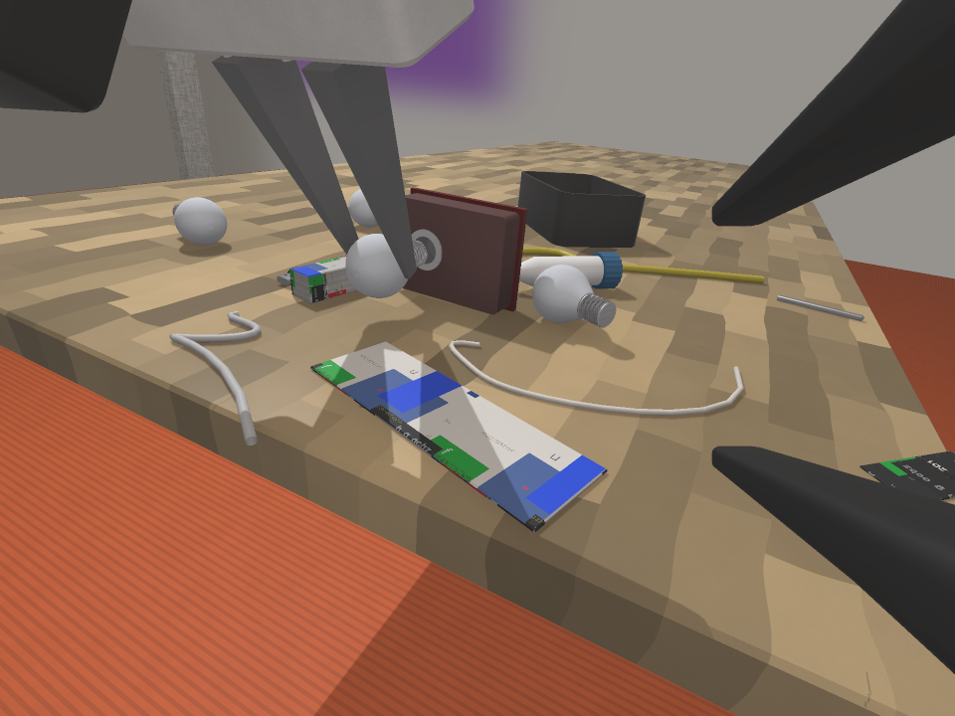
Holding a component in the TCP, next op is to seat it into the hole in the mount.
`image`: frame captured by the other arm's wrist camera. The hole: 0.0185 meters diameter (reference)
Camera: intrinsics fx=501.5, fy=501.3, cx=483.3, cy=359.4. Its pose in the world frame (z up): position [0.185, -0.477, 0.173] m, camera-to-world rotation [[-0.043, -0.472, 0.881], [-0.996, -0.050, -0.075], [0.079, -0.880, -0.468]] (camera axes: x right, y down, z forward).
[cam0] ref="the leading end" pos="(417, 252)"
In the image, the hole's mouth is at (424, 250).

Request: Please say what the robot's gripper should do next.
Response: It's lined up and straight, so slide it straight in.
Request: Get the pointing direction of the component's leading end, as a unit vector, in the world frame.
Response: [0.84, -0.54, 0.00]
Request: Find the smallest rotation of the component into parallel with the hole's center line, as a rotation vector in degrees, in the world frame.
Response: [0, 0, 0]
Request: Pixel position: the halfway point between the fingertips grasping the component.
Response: (384, 267)
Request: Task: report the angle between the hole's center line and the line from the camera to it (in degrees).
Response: 38°
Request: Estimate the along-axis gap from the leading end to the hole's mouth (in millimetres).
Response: 8 mm
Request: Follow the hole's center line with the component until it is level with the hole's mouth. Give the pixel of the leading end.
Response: (424, 250)
